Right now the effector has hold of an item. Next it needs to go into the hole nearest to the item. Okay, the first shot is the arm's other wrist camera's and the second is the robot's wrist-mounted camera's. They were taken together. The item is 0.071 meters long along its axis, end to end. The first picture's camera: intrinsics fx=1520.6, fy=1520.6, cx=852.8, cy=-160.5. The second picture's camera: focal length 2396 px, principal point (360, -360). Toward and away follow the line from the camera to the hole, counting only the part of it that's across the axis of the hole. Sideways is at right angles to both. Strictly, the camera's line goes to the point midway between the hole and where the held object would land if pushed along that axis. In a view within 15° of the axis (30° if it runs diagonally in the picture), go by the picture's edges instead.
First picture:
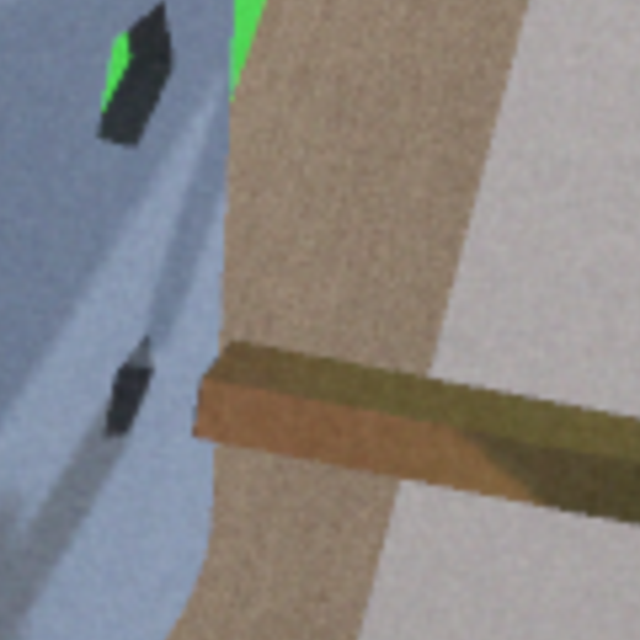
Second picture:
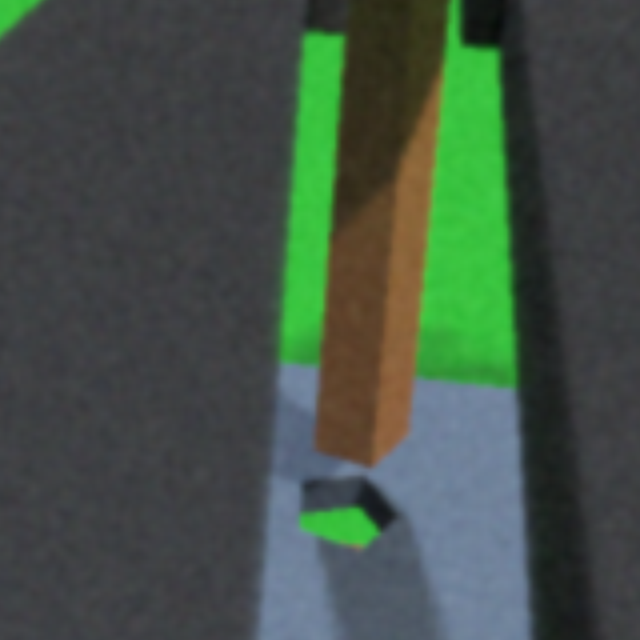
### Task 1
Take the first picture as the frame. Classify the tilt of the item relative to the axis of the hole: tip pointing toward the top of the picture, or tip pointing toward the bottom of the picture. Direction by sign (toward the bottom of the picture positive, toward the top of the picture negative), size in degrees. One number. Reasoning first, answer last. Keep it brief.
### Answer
Tip at (214, 391)
30 mm back along its center line: (603, 467)
If it were straight, that would be at (607, 465)
The difference has a component of 2.9 px toward the bottom of the picture
At about 14.7 px/mm, that's 2.9 / 14.7 = 0.2 mm
Its back end leans asin(0.2 / 30) = 0° that way
So: 0
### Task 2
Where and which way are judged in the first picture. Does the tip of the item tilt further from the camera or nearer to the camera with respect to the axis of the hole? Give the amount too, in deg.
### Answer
Further, 4 deg
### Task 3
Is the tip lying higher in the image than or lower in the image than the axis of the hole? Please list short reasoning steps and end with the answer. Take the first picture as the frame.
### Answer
Tip at (214, 391), hole at (131, 389)
Gap along the axis ≈ 5.6 mm
Pushed straight in, it lands at (141, 377)
Its miss has a component of 13.9 px toward the top of the picture
Scale that way ≈ 14.82 px/mm
Offset = 13.9 / 14.82 = 0.9 mm
So: Higher
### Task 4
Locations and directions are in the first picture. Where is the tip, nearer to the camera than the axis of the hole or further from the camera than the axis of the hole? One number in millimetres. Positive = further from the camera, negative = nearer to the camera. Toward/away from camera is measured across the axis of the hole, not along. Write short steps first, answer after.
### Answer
The first picture: tip at (214, 391), hole at (131, 389)
The second picture: tip at (356, 434), hole at (345, 508)
Let g be the gap along the axis, d the offset away from the first picture's camera, and s the offset downward in the first picture
s ≈ -0.9 mm
In the first picture it looks 5.6 mm out along the axis: 0.94 g + 0.34 d = 5.6
In the second picture it looks 0.1 mm across the axis (right is positive): 0.63 d + 0.77 s = 0.1
Solving: g = 5.5 mm, d = 1.3 mm
So: 1.3
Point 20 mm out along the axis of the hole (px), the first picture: (396, 439)
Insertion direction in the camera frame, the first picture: [-0.98, -0.18, 0.00]
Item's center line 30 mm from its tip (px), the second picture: (384, 101)
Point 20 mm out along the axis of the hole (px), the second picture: (376, 287)
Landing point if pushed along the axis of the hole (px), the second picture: (348, 493)
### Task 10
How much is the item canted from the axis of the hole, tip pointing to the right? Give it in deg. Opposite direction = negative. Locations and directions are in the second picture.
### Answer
2
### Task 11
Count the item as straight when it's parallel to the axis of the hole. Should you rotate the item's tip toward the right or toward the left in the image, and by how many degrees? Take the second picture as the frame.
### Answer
Toward the left, 2°
